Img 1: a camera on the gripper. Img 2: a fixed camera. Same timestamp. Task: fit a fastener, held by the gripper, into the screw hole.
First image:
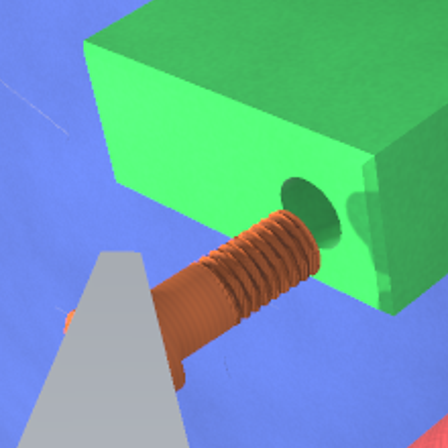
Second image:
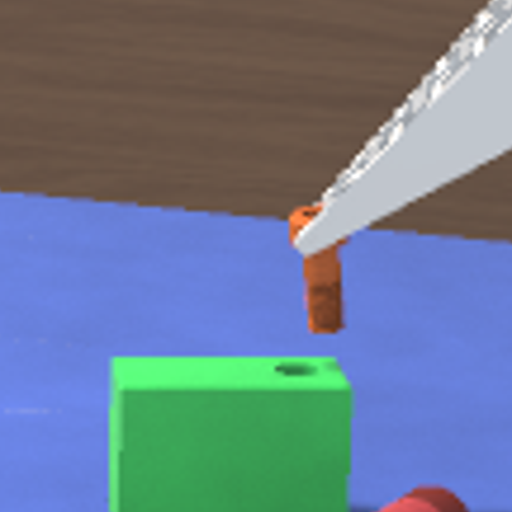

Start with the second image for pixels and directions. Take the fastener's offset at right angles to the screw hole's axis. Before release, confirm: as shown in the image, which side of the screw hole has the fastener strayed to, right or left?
Right
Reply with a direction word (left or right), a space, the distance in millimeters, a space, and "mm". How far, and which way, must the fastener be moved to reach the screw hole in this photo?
left 5.8 mm
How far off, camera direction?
5.1 mm too far from the camera.
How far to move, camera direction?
5.1 mm toward the camera.
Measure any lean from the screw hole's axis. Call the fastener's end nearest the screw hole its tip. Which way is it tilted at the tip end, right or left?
right
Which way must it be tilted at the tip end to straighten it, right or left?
left
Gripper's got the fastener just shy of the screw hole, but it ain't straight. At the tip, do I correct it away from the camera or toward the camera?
Toward
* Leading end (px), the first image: x=298, y=240
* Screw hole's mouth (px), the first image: x=310, y=213
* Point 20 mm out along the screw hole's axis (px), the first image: x=180, y=307
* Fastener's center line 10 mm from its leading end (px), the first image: x=223, y=288
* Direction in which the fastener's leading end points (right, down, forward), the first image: [0.80, -0.50, 0.33]
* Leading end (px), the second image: x=326, y=328
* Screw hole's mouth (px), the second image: x=297, y=369
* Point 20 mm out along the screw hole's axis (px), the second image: x=300, y=280
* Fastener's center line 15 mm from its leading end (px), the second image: x=321, y=262
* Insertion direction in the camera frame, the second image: [0.00, 0.97, 0.23]
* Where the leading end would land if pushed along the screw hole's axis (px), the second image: x=325, y=364
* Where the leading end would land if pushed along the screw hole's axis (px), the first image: x=350, y=202
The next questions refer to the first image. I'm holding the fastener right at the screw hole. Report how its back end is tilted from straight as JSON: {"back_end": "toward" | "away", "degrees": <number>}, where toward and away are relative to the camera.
{"back_end": "away", "degrees": 7}
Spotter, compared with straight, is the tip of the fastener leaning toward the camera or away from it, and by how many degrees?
Toward the camera, 7°
